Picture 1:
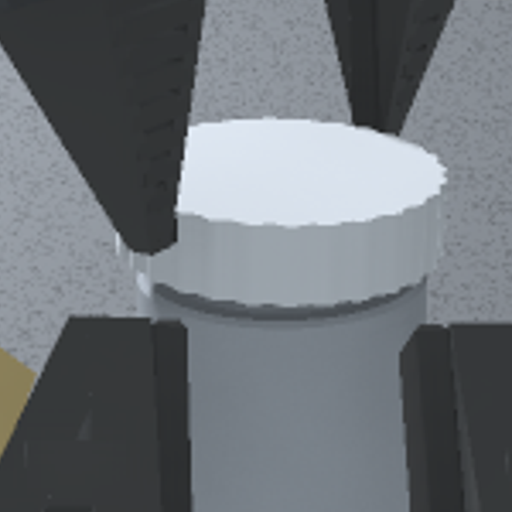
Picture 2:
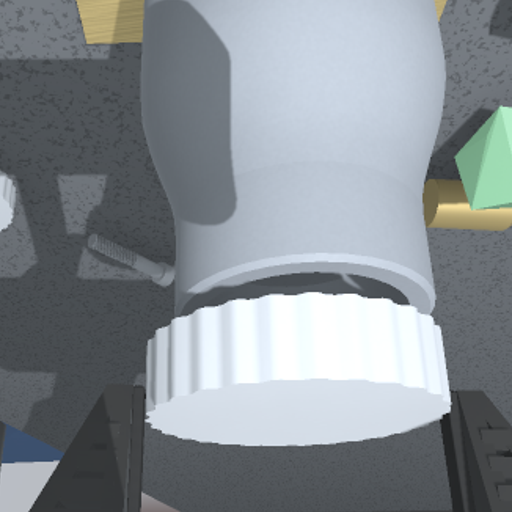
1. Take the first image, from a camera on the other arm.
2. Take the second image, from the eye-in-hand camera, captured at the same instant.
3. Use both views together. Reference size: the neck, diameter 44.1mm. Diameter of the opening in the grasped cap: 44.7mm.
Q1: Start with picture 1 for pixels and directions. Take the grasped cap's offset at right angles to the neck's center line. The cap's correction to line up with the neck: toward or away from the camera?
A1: Away

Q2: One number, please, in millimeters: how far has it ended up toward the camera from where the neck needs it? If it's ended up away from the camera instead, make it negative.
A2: +2.4 mm

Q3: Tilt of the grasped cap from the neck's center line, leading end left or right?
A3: left

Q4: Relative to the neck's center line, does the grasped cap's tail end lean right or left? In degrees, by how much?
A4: right, 2°

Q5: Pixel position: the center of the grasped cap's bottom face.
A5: (277, 243)

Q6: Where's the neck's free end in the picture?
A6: (280, 268)

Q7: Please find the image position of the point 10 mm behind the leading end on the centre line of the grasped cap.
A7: (279, 181)

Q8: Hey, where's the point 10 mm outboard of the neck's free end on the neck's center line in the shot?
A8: (279, 207)

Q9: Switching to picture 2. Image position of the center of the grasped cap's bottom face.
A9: (289, 350)

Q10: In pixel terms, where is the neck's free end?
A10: (301, 321)

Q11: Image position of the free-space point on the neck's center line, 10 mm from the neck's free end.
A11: (304, 376)

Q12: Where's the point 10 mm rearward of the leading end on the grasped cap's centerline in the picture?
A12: (292, 407)

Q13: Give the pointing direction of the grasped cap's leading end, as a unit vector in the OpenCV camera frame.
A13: [0.00, -0.95, 0.32]

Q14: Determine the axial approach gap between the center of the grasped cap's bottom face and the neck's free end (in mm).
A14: 5.0 mm

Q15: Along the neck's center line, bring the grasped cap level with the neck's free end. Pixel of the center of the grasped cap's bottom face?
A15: (287, 324)

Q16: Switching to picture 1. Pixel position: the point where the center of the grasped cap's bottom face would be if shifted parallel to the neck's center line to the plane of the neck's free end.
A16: (278, 274)
